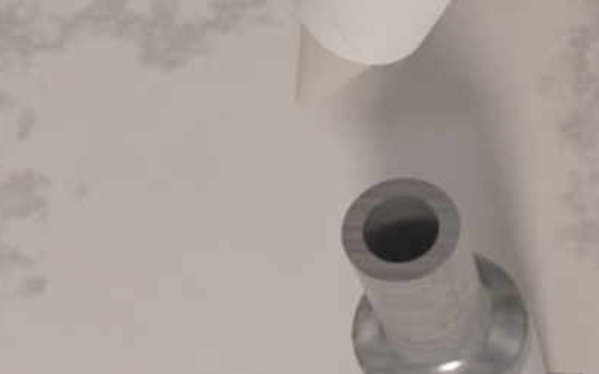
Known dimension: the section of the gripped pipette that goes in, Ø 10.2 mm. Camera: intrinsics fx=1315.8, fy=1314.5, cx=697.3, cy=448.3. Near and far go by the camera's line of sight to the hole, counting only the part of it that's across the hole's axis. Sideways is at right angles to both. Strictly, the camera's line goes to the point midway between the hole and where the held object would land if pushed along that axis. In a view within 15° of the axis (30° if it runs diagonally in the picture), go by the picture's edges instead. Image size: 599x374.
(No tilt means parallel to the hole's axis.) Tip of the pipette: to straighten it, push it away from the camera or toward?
Toward

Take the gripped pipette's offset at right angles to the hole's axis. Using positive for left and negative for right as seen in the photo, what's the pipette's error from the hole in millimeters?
+4.3 mm

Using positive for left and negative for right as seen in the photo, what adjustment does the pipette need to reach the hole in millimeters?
-4.3 mm

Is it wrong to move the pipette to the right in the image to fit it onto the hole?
No

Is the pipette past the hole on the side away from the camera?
No

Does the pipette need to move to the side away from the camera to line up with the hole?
Yes

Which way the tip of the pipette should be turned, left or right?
It should be turned to the right.

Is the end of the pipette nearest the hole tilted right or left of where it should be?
left
